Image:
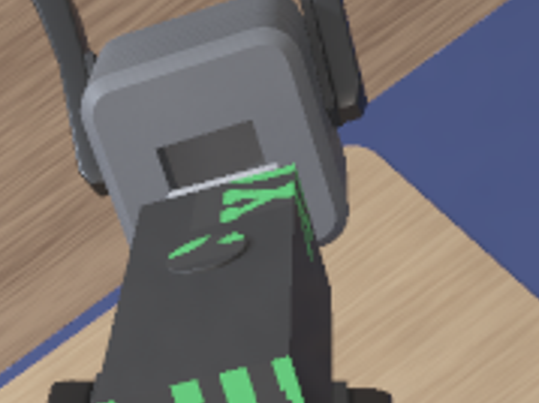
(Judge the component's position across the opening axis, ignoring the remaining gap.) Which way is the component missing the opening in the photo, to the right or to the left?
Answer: It's missing it to the right.

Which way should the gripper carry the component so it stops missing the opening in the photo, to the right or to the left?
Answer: It should carry it to the left.

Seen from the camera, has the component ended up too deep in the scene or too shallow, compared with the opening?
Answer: Too shallow

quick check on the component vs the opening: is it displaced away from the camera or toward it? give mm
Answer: toward the camera, 5 mm
